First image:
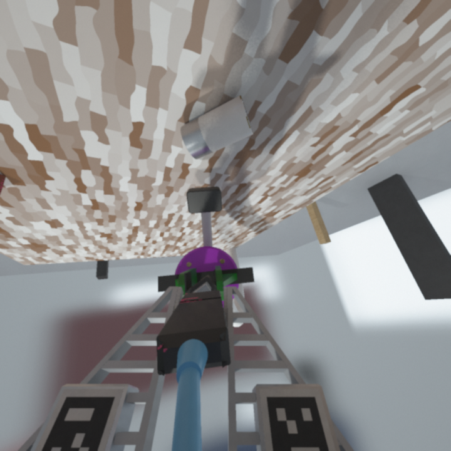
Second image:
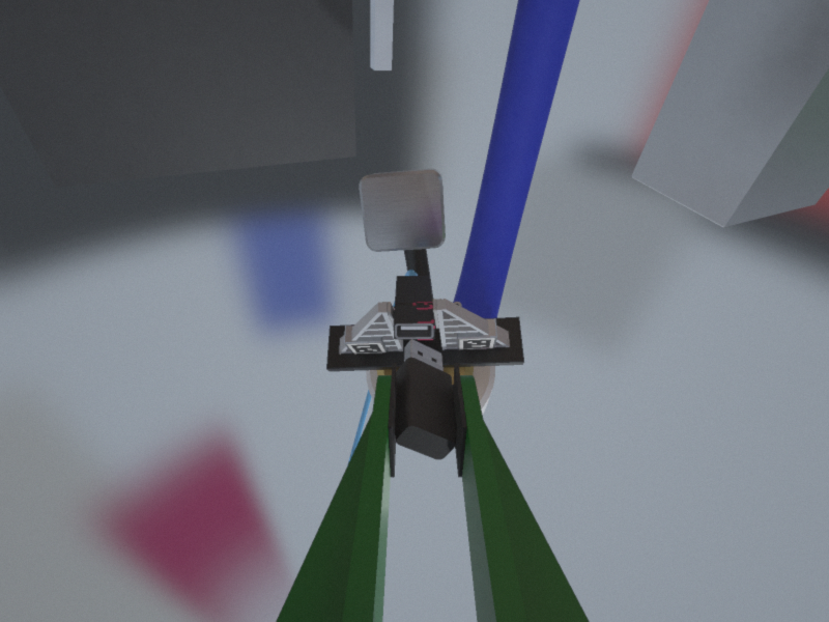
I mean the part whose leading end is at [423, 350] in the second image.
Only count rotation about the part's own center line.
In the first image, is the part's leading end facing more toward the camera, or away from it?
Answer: Toward
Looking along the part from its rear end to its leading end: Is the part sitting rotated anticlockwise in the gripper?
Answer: No
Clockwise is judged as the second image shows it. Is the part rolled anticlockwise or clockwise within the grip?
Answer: Clockwise
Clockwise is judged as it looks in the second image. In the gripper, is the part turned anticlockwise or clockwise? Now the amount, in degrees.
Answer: Clockwise, 31 deg
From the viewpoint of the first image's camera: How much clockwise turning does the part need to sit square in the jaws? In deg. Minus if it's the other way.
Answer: 31
